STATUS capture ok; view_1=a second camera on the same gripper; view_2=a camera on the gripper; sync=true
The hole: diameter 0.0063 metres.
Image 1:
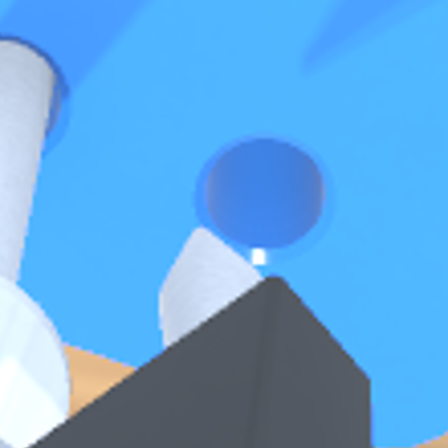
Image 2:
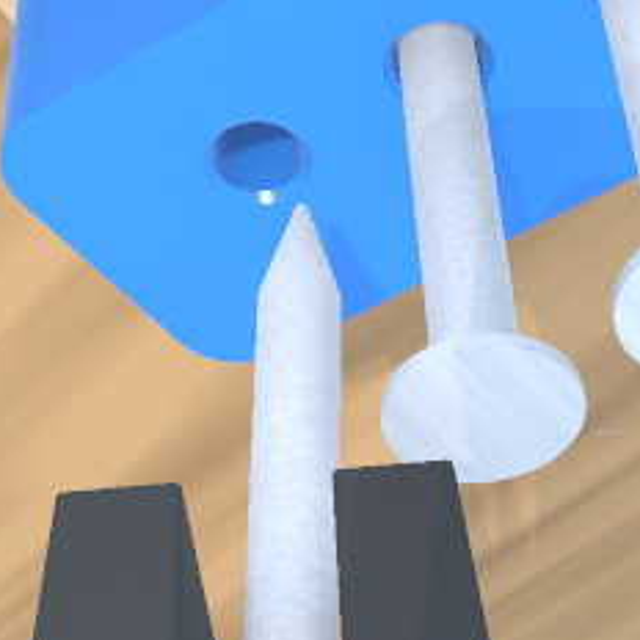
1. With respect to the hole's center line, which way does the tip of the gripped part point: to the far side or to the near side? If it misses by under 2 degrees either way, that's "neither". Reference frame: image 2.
Near side

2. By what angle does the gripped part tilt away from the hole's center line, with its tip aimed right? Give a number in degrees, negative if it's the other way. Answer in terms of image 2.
3

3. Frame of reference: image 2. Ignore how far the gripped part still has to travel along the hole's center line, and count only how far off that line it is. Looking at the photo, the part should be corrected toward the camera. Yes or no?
No

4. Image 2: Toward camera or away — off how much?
2.0 mm toward the camera.

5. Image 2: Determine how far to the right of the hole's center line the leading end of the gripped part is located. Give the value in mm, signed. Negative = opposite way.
2.8

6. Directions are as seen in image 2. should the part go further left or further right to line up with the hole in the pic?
further left
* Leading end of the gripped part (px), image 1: [200, 234]
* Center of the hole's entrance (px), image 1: [265, 199]
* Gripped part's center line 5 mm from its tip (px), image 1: [208, 276]
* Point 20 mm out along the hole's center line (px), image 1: [262, 378]
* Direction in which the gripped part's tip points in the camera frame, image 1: [-0.08, -0.54, 0.84]
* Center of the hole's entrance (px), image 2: [257, 162]
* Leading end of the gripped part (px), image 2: [301, 208]
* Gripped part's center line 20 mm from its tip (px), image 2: [295, 455]
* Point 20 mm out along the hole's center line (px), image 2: [263, 375]
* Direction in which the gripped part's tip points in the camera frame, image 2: [-0.08, -0.80, 0.59]
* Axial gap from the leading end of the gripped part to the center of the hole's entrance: 6.9 mm
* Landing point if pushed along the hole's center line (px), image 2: [298, 140]
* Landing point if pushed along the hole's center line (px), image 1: [203, 178]

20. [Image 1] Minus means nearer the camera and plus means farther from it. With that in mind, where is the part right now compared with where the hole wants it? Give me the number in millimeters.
-1.1 mm

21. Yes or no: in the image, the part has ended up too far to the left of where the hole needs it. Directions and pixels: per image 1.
Yes

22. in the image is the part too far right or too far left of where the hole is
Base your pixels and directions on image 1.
too far left
